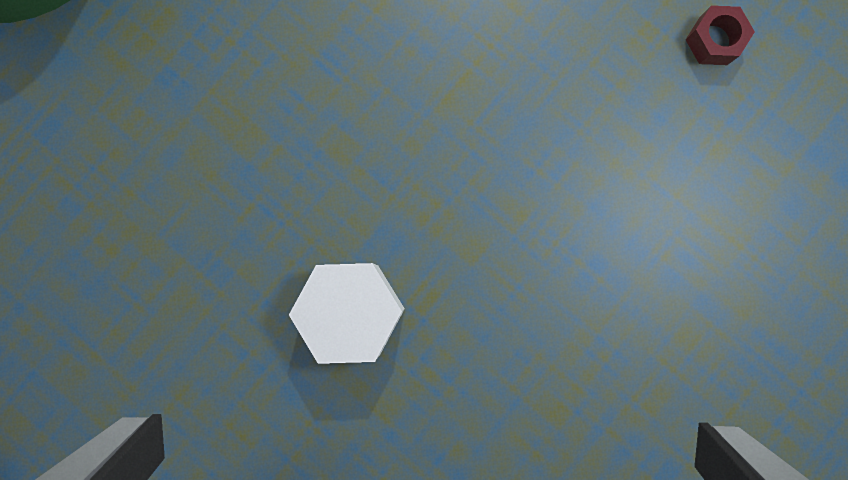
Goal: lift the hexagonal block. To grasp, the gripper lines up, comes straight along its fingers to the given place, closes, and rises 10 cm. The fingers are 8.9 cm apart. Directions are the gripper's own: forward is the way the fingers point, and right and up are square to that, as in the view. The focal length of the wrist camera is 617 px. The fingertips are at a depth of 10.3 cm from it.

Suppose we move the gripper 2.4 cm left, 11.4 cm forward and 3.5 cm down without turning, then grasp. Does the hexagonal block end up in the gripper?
No

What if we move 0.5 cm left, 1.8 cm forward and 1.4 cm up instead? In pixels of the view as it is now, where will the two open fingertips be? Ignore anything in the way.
[171, 321] and [633, 327]

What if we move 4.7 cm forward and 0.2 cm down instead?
[247, 347] and [612, 352]

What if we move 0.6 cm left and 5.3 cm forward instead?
[230, 331] and [585, 336]

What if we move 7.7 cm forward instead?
[277, 304] and [584, 308]
